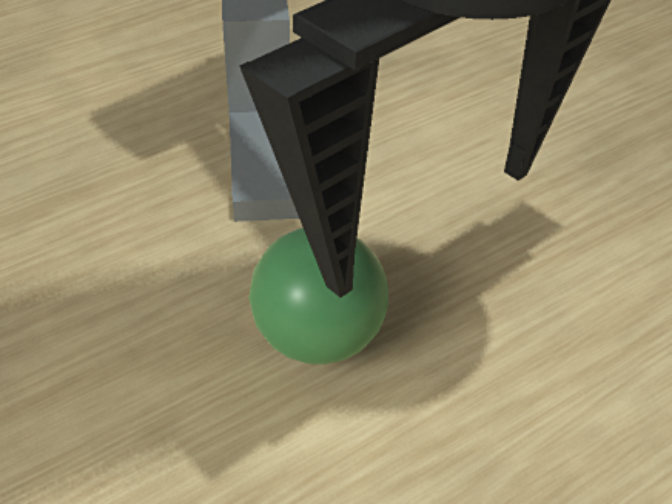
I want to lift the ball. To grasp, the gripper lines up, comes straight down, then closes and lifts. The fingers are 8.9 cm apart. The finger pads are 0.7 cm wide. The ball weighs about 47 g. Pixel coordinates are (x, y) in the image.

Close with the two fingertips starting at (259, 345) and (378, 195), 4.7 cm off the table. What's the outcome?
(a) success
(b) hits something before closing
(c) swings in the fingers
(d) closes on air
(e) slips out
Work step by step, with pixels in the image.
Way in: clear.
The fingers overlap it by 0.6 cm from their tips.
They meet a corner or a slope.
That's too steep for friction to hold.
Answer: e
